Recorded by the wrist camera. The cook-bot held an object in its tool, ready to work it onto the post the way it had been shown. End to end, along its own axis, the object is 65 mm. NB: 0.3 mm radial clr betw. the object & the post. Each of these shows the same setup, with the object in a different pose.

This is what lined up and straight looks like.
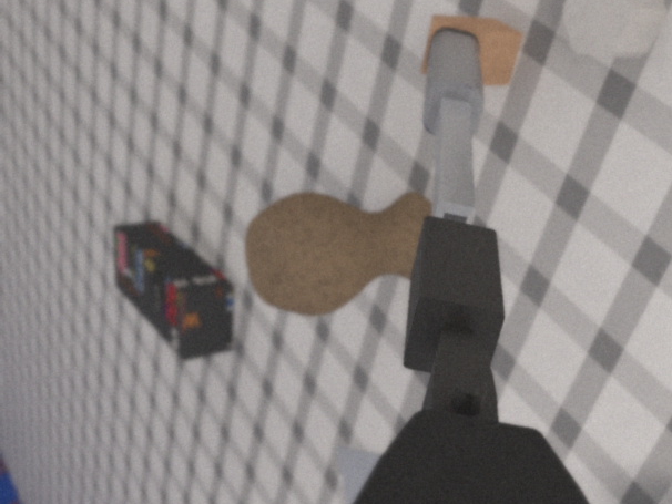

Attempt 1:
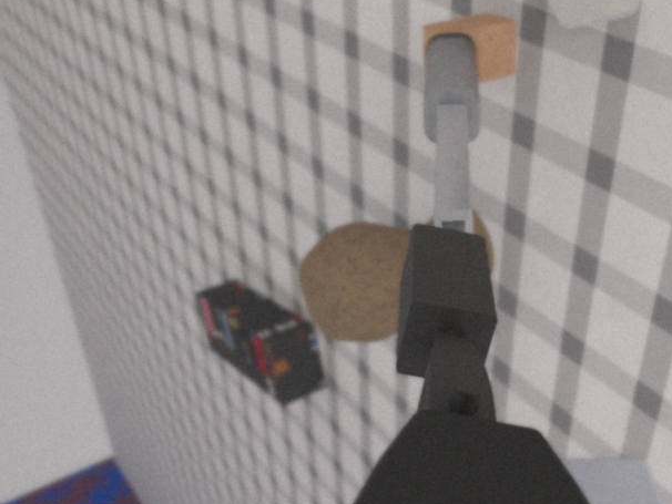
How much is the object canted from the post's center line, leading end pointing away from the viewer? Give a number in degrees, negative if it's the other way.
1.4

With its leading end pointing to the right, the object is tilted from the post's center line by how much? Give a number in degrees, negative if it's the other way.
-1.5

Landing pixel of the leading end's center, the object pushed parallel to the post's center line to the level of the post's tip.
(442, 231)

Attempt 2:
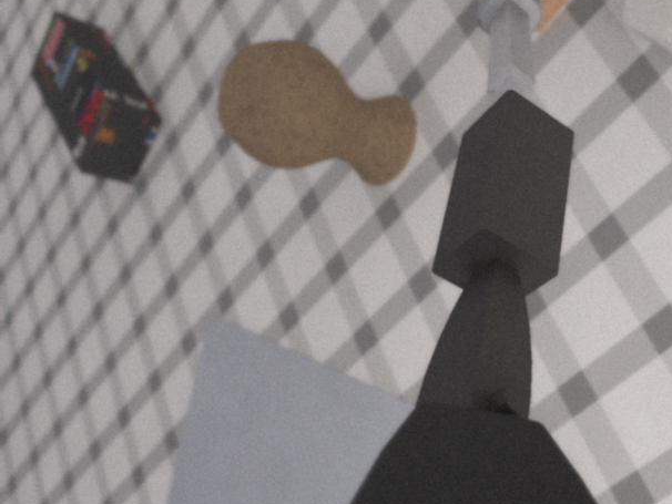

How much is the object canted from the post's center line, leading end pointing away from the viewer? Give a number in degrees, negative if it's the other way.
-22.7

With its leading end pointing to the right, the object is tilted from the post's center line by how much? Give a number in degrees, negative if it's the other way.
8.0

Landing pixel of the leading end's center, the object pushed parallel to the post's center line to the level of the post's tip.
(515, 68)

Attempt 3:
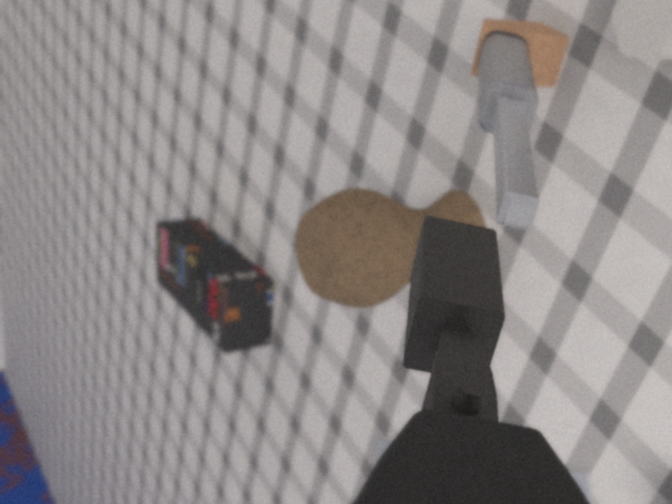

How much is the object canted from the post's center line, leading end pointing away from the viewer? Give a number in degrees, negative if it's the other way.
-0.4

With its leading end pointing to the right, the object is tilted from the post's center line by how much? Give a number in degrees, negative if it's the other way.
-1.5

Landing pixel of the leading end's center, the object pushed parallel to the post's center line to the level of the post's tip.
(456, 202)

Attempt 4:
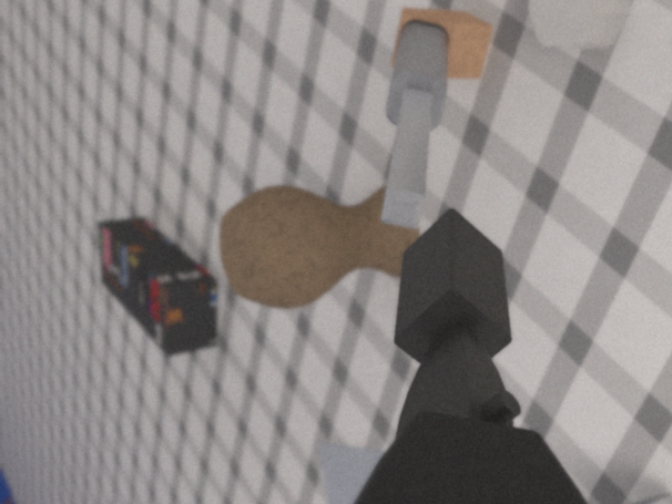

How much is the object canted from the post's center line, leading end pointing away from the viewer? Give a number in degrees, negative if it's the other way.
-0.2

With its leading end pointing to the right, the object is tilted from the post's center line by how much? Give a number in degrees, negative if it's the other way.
-0.1

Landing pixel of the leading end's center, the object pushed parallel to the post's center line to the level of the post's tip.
(452, 219)

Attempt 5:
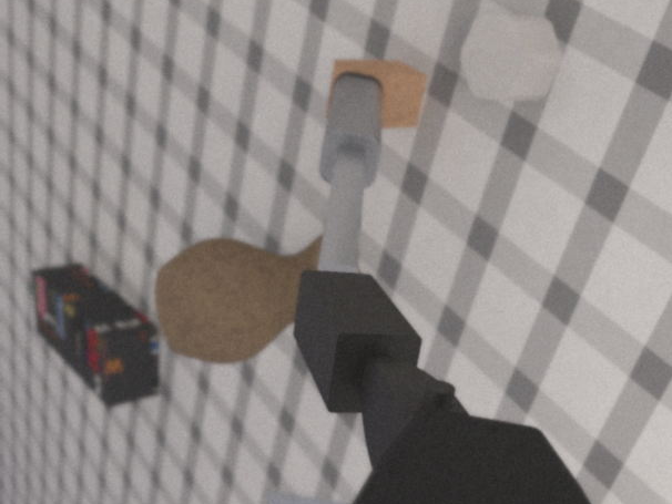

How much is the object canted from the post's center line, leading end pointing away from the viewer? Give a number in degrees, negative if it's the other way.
9.4

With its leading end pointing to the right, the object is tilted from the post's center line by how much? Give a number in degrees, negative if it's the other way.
-15.4

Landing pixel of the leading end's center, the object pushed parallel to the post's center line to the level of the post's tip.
(335, 285)
